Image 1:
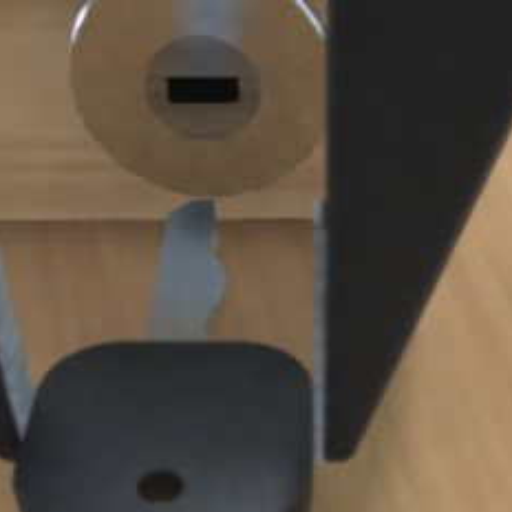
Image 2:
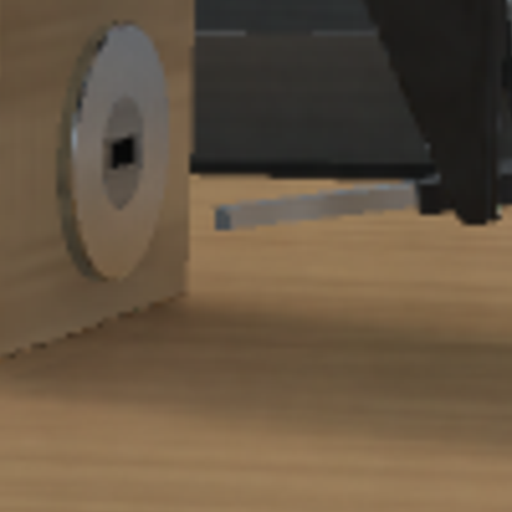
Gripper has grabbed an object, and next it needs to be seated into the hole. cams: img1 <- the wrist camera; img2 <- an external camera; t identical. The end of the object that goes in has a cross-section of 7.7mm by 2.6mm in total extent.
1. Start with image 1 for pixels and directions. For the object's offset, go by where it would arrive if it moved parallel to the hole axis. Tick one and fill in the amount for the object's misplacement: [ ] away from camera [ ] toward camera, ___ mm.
Away from camera, 7.0 mm

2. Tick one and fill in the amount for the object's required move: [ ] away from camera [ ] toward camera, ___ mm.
Toward camera, 7.0 mm

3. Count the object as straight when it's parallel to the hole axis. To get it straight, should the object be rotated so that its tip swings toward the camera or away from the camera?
Toward the camera

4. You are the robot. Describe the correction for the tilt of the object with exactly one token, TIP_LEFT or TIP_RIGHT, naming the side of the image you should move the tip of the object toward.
TIP_LEFT

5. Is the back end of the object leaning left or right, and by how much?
Left, 2°

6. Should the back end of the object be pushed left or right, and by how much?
Right, 2°

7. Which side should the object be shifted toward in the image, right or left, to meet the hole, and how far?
Left, 1.4 mm
